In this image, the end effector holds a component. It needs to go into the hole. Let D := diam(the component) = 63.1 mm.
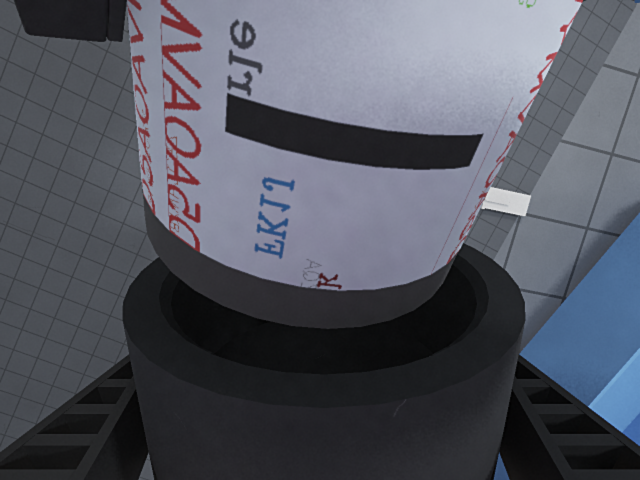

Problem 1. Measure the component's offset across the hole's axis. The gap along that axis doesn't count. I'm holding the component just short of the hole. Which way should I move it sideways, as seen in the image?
Right.

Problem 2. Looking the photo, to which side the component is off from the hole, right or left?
Left

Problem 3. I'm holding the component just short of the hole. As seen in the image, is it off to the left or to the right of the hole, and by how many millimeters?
To the left, 4.3 mm

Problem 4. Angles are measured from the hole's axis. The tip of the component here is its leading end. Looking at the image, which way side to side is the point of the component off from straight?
Left

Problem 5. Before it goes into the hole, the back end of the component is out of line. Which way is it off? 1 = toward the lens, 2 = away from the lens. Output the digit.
1
